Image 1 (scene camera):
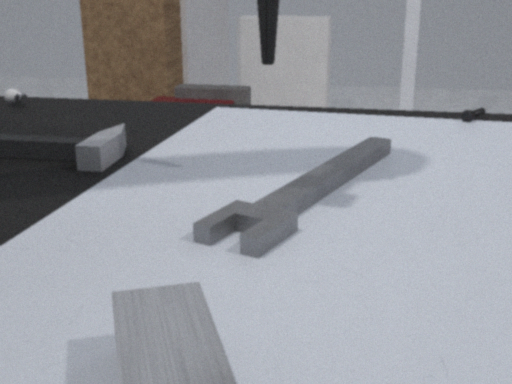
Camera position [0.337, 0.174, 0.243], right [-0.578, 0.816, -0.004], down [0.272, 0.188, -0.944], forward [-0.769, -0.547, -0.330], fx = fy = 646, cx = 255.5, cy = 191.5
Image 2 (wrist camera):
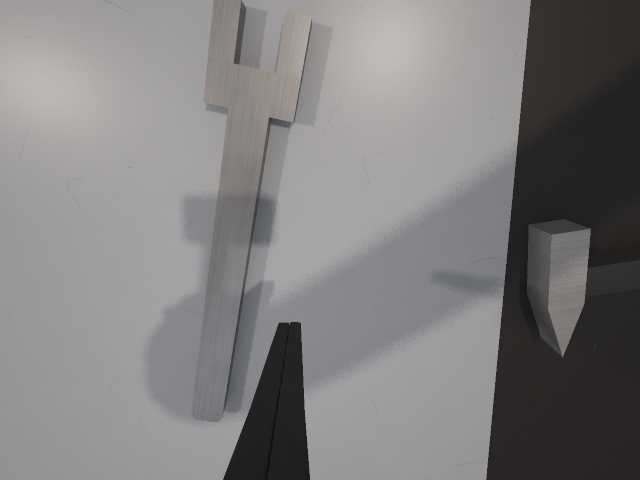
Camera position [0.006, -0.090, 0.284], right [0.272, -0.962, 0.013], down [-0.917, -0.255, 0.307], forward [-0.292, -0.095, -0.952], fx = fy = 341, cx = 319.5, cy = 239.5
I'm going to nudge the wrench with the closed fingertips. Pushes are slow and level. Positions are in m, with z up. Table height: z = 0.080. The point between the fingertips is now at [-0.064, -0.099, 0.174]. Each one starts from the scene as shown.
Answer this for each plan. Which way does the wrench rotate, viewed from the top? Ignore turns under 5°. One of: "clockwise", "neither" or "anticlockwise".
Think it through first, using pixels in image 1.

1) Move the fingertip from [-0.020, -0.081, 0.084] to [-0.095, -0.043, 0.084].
Center of mass: [312, 186]
Path: [255, 199] to [349, 181]
Looking along the push, its line passes 0.002 m left of the center of mass.
That leaves almost no lever to turn it.
Answer: neither

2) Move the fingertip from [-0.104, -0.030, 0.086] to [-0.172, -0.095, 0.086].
Center of mass: [312, 186]
Path: [371, 179] to [338, 148]
Looking along the push, its line passes 0.049 m right of the center of mass.
Pushing on the right turns it counterclockwise.
Answer: anticlockwise
